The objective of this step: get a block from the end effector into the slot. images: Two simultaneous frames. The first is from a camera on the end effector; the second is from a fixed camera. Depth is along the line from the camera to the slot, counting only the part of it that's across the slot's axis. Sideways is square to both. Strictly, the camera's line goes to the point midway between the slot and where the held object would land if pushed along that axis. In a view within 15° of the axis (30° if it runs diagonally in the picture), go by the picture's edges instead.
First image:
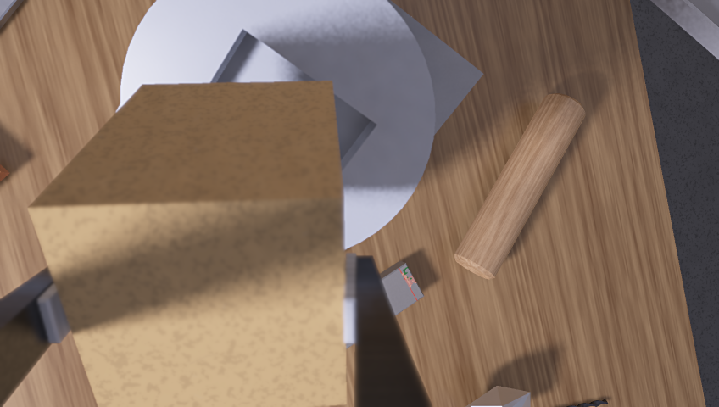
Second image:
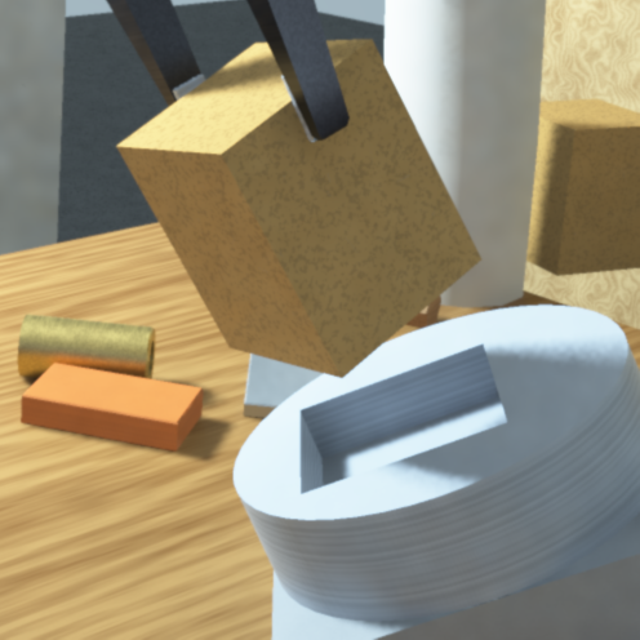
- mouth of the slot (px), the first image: [269, 141]
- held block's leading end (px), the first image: [247, 166]
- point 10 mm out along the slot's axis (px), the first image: [265, 149]
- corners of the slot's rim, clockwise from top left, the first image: [242, 28], [377, 124], [291, 237], [163, 158]
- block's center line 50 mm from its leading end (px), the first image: [225, 257]
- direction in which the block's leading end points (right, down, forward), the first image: [-0.07, -0.50, 0.86]
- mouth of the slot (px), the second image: [395, 415]
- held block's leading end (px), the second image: [351, 305]
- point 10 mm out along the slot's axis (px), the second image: [382, 385]
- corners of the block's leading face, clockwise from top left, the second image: [229, 347], [359, 241], [481, 259], [342, 378]
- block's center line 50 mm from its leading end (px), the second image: [275, 161]
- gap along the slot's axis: 35.5 mm
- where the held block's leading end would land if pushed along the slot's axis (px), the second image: [398, 411]
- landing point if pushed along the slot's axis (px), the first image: [265, 136]
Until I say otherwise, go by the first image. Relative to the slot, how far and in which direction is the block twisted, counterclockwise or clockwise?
It's twisted 35.9° counterclockwise.
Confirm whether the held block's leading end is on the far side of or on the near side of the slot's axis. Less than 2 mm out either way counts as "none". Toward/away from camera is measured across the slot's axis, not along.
none
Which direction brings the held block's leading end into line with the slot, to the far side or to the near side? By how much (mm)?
far side, 1.2 mm
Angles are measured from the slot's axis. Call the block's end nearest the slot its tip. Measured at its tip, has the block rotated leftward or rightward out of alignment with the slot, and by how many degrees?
Leftward, 7.1°
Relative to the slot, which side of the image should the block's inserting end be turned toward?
Right
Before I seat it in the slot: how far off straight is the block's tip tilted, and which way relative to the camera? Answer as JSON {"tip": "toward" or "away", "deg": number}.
{"tip": "toward", "deg": 3.5}
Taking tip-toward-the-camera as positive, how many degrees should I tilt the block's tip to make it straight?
-3.5 degrees
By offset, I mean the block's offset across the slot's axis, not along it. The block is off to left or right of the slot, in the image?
Left
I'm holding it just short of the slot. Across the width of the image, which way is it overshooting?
To the left.
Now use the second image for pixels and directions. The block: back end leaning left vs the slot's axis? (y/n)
yes
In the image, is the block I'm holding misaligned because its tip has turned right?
Yes
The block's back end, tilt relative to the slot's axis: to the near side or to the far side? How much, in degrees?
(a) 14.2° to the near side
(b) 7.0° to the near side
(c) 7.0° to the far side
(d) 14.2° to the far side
b
